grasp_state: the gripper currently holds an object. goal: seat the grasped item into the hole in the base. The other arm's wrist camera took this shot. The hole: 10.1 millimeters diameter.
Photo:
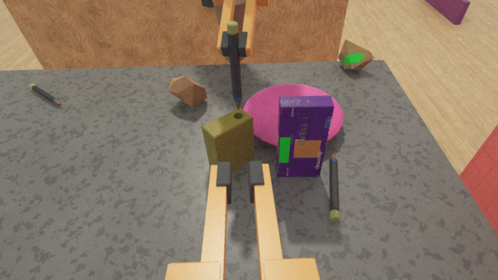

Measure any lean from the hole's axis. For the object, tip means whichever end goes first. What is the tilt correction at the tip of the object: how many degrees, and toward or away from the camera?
2° away from the camera
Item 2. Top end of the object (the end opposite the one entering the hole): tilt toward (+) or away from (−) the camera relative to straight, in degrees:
-2°
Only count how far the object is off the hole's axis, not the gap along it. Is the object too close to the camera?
No.
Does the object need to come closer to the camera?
Yes.
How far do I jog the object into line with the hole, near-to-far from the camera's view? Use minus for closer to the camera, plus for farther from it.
-3 mm
